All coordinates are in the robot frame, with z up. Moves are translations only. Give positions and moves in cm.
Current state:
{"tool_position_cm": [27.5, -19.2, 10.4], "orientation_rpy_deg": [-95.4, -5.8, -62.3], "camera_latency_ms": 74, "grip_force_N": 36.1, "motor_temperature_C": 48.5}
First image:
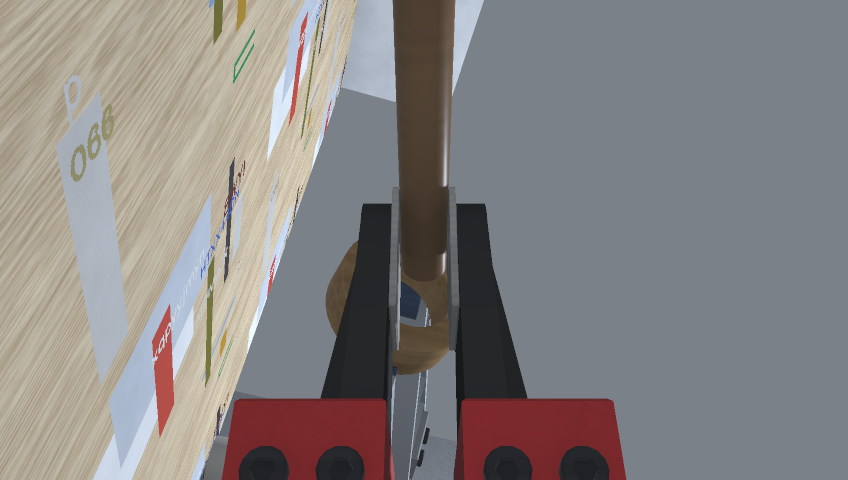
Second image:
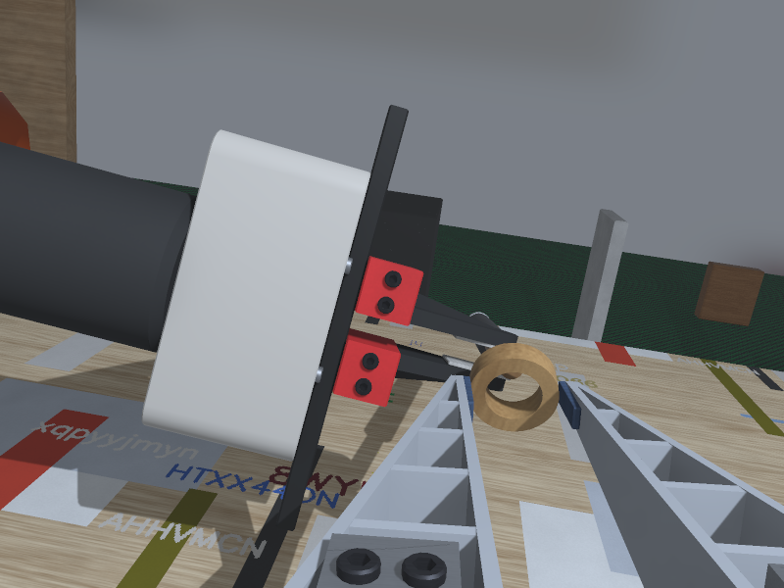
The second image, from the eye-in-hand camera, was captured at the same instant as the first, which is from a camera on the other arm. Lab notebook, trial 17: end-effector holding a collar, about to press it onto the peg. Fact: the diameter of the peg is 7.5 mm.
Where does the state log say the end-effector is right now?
[27.5, -19.2, 10.4]
